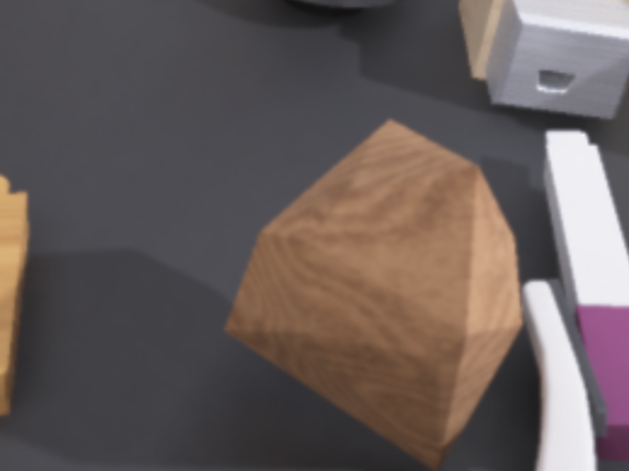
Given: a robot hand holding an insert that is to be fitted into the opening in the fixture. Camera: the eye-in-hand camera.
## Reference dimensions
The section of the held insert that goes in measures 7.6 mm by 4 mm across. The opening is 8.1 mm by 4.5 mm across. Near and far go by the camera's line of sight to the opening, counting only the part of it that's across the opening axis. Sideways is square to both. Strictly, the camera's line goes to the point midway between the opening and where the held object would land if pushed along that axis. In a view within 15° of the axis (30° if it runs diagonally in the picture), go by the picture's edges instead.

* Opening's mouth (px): (554, 81)
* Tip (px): (564, 140)
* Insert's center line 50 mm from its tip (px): (607, 322)
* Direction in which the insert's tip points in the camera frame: [0.07, -0.49, 0.87]
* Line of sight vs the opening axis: 33°
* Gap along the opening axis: 18.8 mm
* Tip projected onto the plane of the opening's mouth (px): (548, 90)
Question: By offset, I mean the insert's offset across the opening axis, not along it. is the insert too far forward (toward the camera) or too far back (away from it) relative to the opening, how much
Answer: too far back, 1.6 mm
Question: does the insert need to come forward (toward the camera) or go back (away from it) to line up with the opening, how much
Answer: forward, 1.6 mm
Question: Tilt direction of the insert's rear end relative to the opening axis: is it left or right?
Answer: Left
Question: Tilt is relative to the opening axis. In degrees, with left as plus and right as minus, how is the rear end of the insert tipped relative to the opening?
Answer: +3°
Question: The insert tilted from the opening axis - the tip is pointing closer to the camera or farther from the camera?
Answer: Farther
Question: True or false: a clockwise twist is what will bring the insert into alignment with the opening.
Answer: True
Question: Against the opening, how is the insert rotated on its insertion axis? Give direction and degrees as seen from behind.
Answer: Anticlockwise 10°
